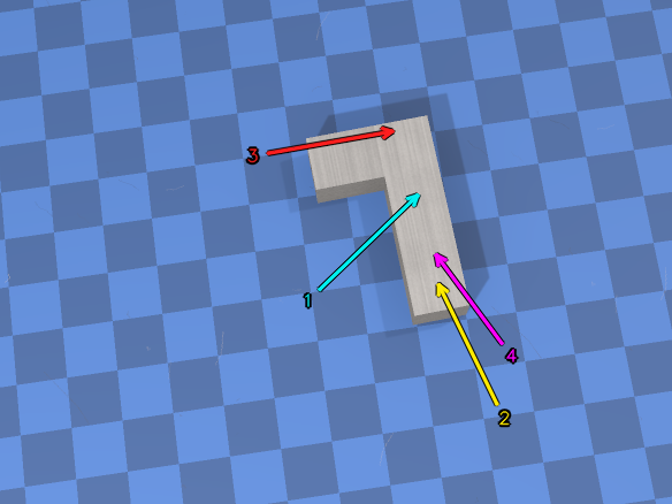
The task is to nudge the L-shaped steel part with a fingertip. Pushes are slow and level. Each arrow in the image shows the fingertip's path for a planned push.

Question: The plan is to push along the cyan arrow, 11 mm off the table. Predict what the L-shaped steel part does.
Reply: It slides, and turns counterclockwise by about 20° (seen from above).
